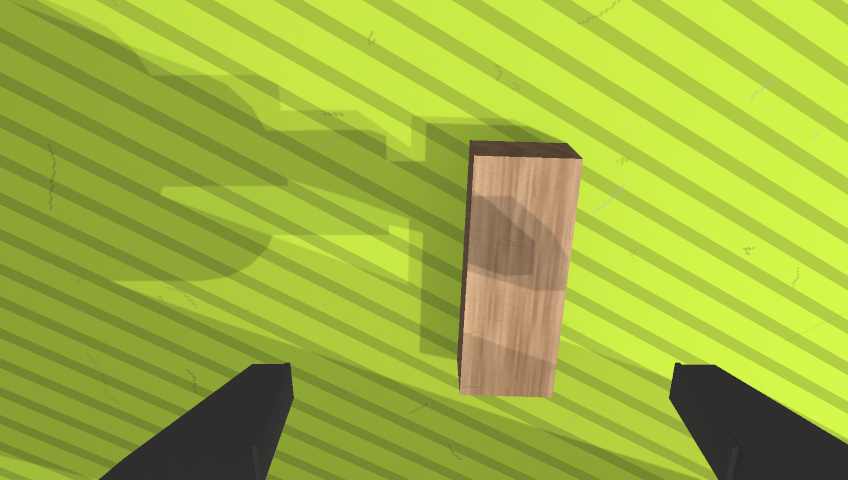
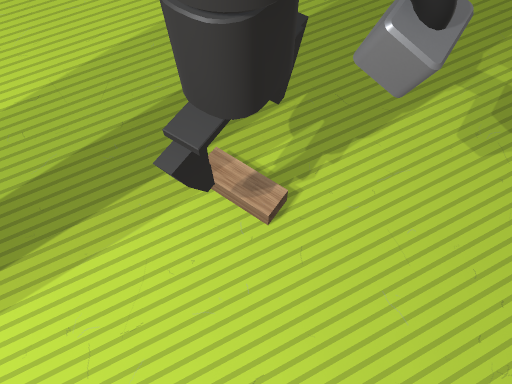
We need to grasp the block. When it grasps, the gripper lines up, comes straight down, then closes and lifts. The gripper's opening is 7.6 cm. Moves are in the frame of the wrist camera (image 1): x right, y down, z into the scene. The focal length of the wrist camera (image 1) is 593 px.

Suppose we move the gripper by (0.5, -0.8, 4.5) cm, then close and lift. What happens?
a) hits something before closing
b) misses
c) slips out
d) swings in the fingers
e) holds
e
